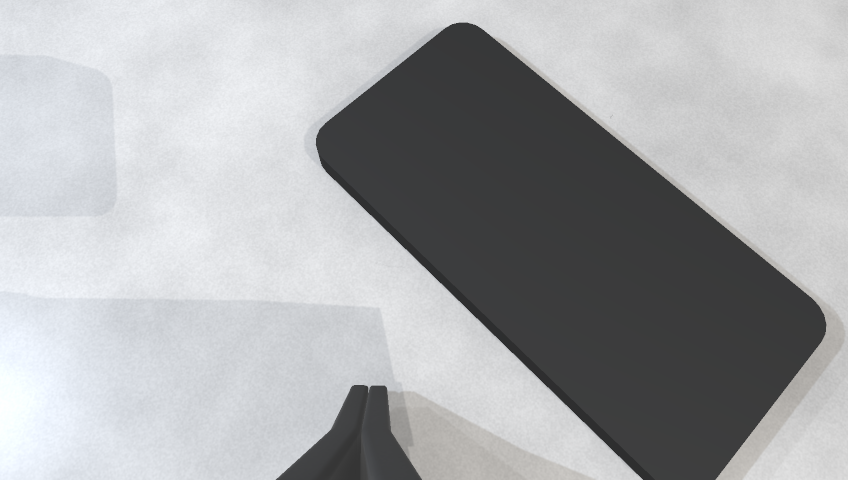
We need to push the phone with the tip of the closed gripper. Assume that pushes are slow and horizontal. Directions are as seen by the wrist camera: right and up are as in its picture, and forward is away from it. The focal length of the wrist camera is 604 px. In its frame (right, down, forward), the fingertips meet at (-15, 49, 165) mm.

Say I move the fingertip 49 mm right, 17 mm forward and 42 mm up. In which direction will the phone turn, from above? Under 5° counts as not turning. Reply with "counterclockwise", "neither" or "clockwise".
neither

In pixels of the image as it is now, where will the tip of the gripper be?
(534, 262)
